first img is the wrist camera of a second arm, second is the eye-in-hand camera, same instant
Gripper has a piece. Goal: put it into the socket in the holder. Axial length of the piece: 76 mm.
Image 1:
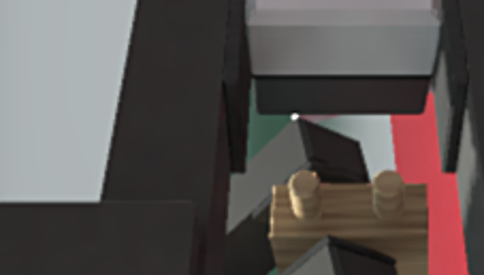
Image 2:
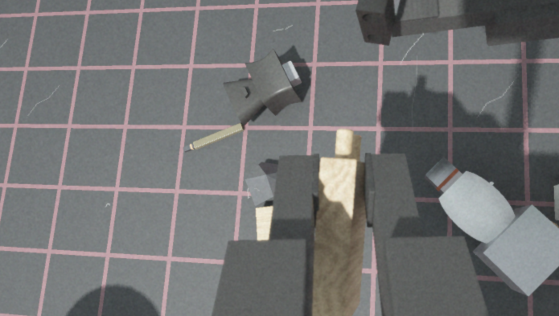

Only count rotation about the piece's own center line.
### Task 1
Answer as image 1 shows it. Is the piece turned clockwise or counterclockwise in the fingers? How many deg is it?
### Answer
clockwise, 13.8°

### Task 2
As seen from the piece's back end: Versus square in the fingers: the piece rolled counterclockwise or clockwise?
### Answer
counterclockwise

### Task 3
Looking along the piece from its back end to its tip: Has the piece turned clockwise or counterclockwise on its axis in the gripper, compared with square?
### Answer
counterclockwise

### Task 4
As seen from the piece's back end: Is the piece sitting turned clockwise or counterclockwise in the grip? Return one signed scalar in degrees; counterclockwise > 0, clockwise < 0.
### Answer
13.8
